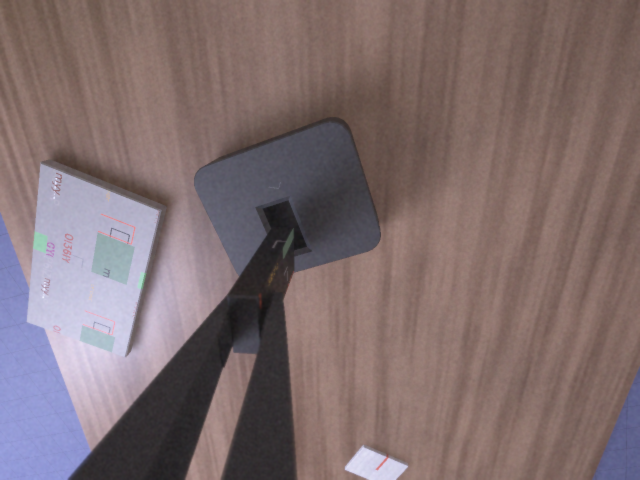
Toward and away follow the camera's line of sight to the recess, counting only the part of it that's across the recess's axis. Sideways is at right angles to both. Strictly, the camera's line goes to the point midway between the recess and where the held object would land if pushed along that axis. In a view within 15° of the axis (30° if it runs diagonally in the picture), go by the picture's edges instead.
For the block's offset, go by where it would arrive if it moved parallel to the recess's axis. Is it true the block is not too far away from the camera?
No

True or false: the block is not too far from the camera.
False

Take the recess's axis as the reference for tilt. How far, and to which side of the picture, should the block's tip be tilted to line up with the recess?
2° to the left

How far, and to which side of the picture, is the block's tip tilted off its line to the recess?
2° to the right

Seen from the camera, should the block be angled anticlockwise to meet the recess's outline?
Yes

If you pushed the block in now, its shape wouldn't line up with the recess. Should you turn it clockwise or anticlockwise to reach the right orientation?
Turn it anticlockwise.

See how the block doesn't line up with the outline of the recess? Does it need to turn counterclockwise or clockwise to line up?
counterclockwise

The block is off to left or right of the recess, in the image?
Right

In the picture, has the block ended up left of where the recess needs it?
No

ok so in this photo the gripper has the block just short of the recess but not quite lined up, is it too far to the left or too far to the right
too far to the right
